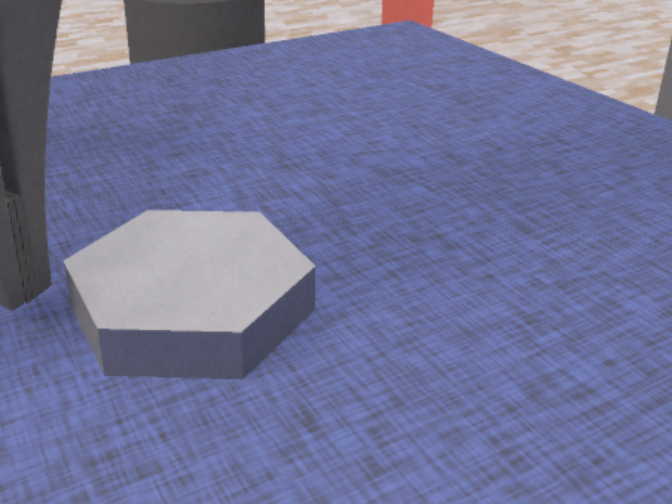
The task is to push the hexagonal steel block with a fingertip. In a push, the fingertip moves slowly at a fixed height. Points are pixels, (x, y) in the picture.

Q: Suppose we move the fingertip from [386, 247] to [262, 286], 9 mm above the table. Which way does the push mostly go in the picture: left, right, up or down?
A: left

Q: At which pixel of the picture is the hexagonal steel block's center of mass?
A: [190, 285]

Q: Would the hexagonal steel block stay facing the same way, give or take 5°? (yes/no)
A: no
